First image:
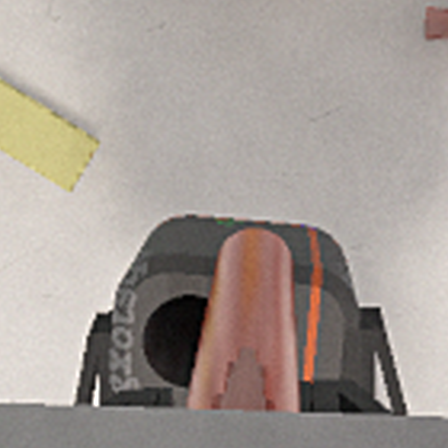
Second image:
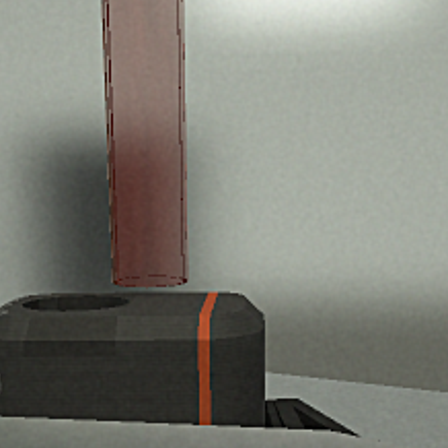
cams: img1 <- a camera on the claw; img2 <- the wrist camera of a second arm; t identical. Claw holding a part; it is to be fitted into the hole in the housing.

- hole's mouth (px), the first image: (190, 341)
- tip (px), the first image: (254, 265)
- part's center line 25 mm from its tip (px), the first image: (251, 308)
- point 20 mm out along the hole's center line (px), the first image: (180, 377)
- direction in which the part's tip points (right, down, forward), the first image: [-0.01, -0.27, 0.96]
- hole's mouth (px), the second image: (76, 303)
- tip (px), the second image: (150, 281)
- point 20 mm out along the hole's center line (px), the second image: (67, 130)
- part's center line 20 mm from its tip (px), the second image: (146, 122)
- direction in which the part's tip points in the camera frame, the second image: [0.02, 0.96, 0.27]
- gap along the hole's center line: 1 mm
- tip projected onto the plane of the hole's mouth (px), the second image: (150, 290)
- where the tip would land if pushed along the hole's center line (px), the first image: (254, 264)
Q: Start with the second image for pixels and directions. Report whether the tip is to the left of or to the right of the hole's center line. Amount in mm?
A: right, 9 mm
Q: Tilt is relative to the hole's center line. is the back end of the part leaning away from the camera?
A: no
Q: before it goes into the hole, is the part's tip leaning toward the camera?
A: no
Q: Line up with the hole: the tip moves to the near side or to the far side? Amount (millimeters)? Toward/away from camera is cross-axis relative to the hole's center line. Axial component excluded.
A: near side, 10 mm
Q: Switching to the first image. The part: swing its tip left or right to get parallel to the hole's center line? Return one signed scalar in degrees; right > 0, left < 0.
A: 0
